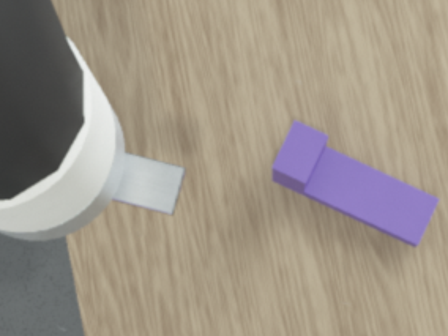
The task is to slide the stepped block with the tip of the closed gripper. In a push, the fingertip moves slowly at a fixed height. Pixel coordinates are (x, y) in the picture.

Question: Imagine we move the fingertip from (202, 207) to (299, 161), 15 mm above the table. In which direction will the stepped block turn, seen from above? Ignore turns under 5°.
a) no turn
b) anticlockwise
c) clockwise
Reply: c
